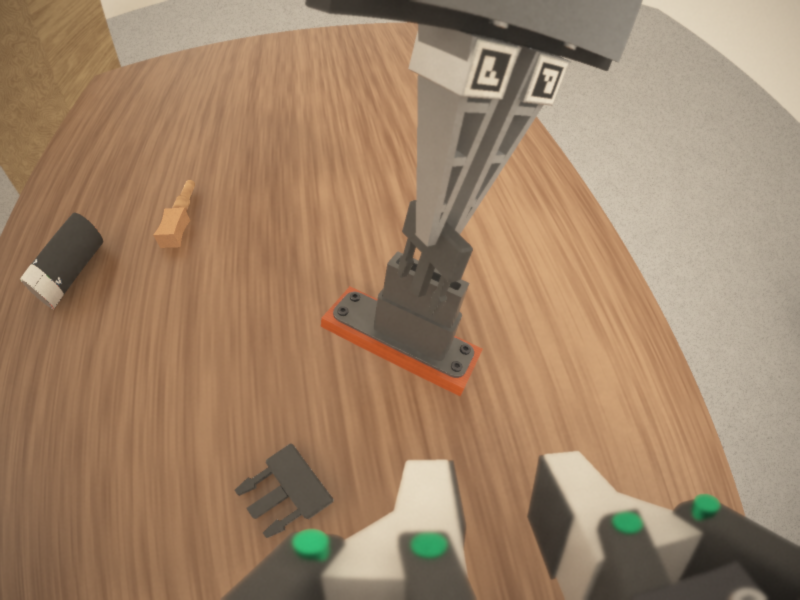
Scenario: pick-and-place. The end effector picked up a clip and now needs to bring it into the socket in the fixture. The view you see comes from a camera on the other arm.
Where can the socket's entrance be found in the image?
(428, 273)
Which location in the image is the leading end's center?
(417, 292)
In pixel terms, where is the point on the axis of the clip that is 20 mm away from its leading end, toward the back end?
(429, 256)
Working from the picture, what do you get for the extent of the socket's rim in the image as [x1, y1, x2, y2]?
[394, 256, 462, 291]
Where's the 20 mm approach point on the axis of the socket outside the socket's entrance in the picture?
(437, 238)
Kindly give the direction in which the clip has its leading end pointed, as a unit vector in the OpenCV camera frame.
[-0.21, 0.71, 0.67]
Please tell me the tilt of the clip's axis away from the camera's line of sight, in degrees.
50 deg
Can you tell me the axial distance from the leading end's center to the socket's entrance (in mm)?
0.4 mm
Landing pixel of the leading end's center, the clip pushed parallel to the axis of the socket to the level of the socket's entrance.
(417, 293)
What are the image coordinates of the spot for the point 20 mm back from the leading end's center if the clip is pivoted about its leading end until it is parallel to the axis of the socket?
(426, 257)
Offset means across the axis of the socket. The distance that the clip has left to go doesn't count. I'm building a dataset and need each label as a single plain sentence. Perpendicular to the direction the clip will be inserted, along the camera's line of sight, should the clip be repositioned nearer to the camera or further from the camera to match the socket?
It should be repositioned further from the camera.
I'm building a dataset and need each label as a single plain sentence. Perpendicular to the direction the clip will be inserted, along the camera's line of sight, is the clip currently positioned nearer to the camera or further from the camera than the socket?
It is positioned nearer to the camera.
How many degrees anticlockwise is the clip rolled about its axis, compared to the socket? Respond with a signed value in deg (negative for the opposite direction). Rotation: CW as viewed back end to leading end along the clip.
-31
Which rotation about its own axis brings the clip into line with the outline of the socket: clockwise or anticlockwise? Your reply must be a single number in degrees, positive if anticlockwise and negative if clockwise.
31
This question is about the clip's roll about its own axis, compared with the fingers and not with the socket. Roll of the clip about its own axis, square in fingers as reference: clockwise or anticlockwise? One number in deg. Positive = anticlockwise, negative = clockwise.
-2
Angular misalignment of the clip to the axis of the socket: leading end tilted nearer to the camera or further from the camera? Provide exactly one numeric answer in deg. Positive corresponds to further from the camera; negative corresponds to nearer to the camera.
-4
